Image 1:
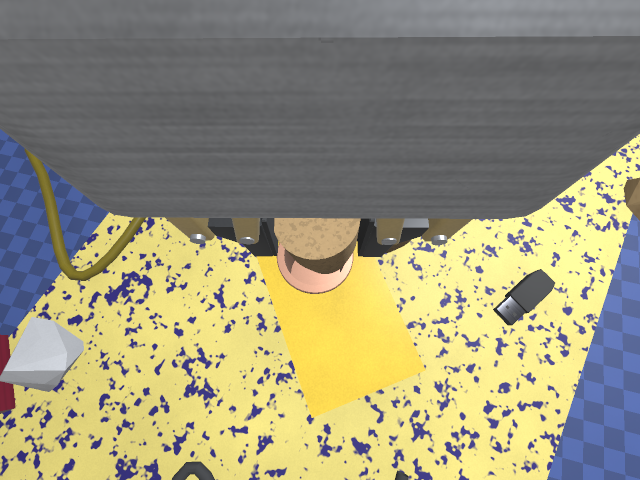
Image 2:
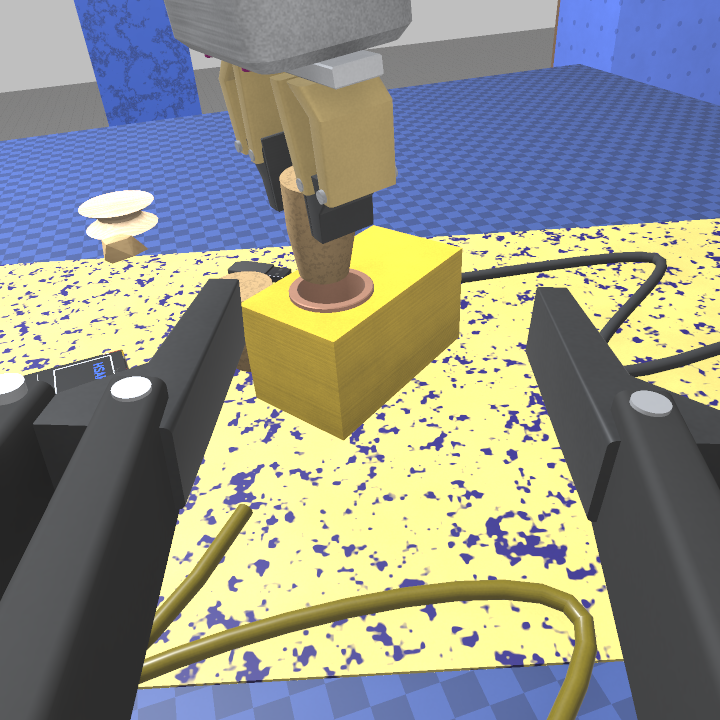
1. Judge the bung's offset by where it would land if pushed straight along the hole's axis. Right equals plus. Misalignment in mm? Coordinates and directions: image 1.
4.8 mm

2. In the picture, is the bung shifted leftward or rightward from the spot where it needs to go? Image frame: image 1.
It's shifted rightward.

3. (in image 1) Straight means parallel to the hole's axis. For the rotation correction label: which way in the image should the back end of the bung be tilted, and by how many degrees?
Right, 6°
